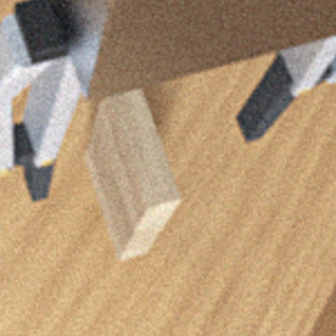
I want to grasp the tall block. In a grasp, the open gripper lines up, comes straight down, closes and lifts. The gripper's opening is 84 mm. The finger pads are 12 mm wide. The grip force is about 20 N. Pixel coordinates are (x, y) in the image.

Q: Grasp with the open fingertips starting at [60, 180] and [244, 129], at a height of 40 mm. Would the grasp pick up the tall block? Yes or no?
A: Yes
